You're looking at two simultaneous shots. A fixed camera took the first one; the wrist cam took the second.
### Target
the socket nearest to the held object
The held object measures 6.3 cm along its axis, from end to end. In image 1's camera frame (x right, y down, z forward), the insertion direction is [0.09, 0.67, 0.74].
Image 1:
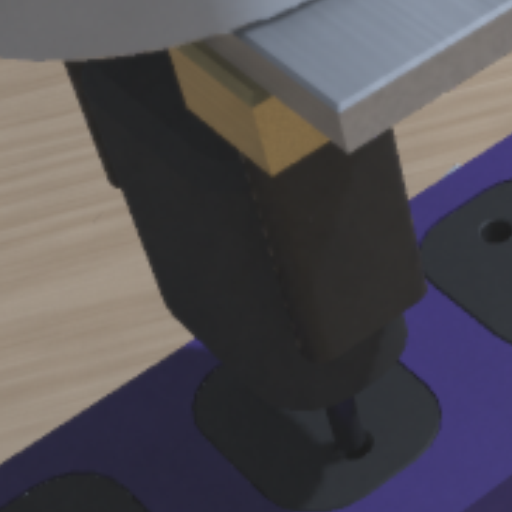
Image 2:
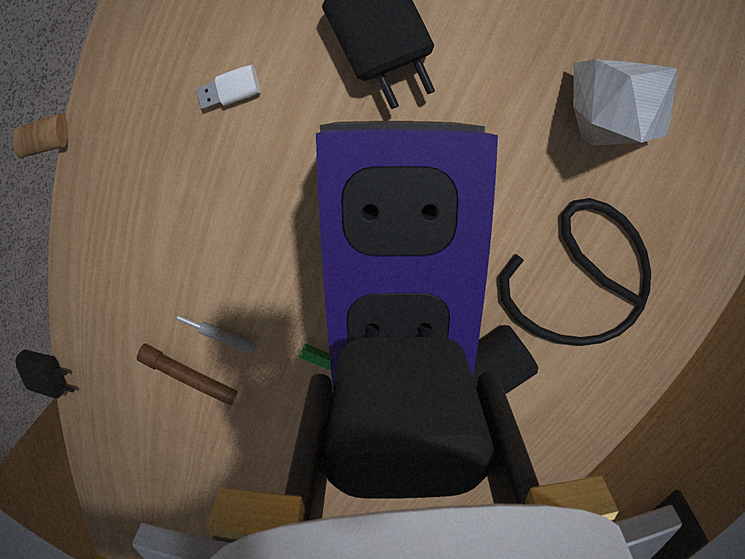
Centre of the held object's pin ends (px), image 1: x=313, y=407
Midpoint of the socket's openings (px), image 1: x=315, y=409
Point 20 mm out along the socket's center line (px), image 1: x=287, y=318
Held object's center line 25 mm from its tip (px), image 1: x=276, y=291
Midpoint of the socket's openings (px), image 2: x=398, y=330
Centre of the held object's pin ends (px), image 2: x=399, y=332
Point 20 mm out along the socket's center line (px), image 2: x=401, y=362
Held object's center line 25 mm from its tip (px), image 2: x=402, y=375
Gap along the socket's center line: 1.1 mm
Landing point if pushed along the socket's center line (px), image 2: x=399, y=330
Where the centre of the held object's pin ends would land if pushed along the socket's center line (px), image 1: x=314, y=412
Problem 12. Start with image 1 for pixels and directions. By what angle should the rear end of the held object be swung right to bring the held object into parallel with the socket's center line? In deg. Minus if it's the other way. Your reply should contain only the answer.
0
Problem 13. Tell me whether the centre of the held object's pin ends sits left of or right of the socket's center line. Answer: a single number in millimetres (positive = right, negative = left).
-0.2
